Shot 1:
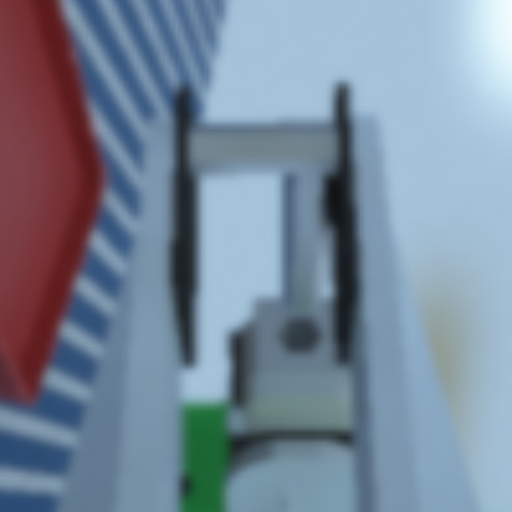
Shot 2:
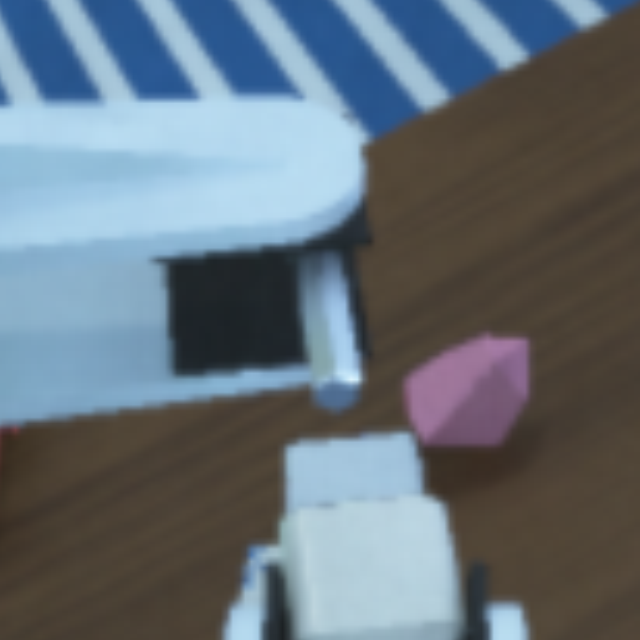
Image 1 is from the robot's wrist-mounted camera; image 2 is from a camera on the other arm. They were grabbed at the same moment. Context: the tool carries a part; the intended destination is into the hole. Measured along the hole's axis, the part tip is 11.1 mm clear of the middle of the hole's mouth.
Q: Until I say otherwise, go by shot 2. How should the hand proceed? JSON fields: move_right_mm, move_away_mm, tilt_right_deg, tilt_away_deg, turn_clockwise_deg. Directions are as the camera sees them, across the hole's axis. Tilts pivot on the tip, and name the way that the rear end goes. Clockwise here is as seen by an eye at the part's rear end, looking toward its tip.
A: {"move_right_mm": -0.2, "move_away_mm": 0.0, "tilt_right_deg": 0, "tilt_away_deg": 0, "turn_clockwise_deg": 0}
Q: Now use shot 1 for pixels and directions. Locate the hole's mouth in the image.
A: [300, 335]
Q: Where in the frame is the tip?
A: [301, 296]
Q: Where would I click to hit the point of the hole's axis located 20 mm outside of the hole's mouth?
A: [303, 265]
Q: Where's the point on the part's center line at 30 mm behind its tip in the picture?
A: [308, 167]
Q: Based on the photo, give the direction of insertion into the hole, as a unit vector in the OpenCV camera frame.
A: [0.01, 0.51, 0.86]
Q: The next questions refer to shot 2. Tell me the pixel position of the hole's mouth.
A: [349, 481]
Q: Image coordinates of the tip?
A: [337, 394]
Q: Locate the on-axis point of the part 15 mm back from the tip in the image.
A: [320, 287]
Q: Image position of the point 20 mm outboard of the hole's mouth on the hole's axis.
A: [325, 330]
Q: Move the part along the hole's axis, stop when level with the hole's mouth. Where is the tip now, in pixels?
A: [351, 481]
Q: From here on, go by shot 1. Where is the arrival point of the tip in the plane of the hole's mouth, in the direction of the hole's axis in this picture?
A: [300, 333]
